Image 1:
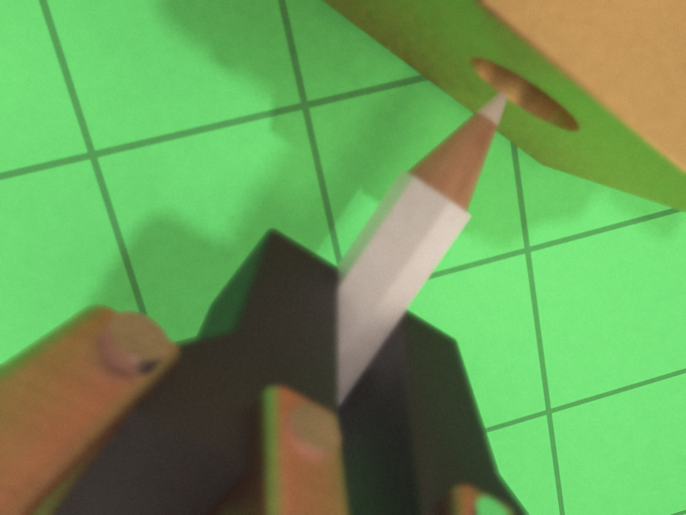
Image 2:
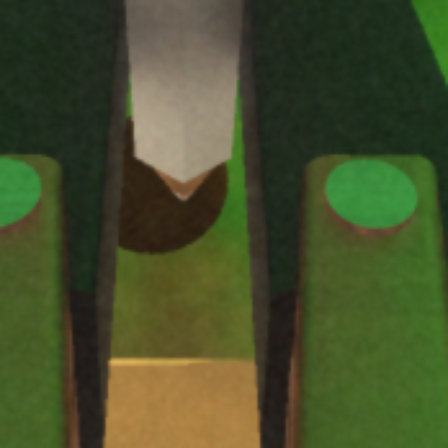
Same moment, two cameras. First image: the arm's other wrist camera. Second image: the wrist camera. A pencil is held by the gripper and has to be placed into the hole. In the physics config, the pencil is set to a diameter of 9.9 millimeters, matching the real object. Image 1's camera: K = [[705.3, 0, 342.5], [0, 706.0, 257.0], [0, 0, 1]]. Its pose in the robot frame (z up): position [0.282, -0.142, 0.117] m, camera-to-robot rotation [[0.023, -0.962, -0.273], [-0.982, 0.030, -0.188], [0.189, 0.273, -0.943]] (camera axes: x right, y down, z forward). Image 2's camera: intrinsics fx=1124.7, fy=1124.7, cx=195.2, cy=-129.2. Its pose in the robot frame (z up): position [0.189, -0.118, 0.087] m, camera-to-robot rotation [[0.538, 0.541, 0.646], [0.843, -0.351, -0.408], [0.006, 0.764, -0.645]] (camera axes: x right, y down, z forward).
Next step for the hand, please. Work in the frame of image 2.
Move the pencil 3 mm to the left and 3 mm away from the viewer. Then slide it straight in.
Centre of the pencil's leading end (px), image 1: [503, 94]
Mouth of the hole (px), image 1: [523, 94]
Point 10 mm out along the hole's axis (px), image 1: [475, 165]
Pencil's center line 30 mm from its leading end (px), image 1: [358, 306]
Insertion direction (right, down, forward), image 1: [0.56, -0.82, -0.13]
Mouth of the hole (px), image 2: [153, 180]
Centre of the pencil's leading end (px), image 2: [183, 195]
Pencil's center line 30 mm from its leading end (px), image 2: [184, 35]
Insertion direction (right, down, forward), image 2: [-0.01, 0.64, 0.76]
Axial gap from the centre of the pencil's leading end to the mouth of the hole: 2 mm
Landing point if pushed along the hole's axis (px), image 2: [183, 203]
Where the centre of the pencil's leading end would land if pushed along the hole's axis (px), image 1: [513, 80]
